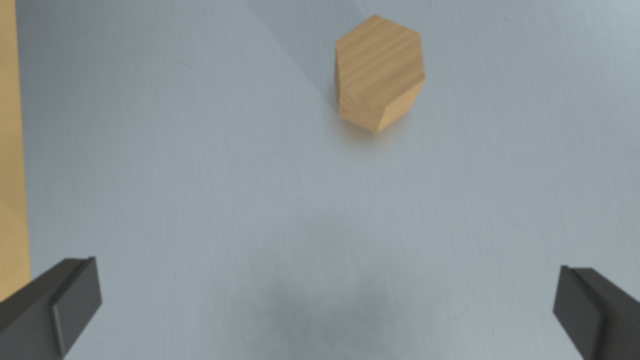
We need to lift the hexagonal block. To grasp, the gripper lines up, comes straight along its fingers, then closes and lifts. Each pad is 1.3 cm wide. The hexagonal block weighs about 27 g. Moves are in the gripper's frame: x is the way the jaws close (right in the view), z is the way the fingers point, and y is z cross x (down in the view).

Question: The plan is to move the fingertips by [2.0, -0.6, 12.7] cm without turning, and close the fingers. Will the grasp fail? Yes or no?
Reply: Yes

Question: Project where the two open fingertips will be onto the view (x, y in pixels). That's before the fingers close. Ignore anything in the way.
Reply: [255, 118] and [493, 122]

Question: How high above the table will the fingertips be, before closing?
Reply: 2.3 cm

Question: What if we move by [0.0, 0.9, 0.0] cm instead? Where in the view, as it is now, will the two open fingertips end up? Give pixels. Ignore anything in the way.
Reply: [104, 313] and [549, 322]

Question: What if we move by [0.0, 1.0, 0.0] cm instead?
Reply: [105, 317] and [548, 325]

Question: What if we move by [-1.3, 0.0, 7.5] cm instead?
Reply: [145, 170] and [439, 175]

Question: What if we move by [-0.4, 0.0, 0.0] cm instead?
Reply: [82, 279] and [538, 288]
